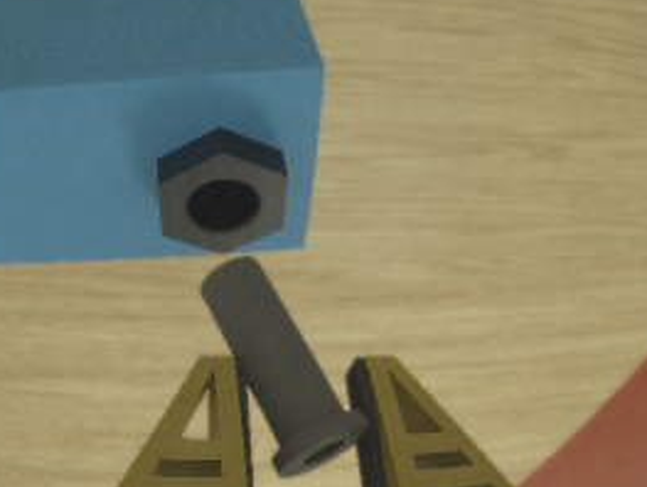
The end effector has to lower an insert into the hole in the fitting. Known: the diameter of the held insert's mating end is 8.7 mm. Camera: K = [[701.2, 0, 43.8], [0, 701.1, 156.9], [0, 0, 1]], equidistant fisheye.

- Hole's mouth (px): (223, 207)
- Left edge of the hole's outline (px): (187, 211)
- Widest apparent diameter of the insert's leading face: 66 px
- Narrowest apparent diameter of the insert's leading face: 32 px
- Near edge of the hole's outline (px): (220, 181)
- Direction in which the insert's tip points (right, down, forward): [-0.28, -0.66, 0.70]
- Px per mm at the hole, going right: 7.0
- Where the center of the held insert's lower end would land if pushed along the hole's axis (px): (222, 208)
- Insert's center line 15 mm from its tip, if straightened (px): (237, 378)
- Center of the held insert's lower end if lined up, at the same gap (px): (230, 277)
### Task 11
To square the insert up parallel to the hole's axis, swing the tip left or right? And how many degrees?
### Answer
21° right
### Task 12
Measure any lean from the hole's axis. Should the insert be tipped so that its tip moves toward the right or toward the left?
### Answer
Its tip should move toward the right.
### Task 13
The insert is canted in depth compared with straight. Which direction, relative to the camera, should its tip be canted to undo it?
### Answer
Away from the camera
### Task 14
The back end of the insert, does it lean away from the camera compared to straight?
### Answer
Yes
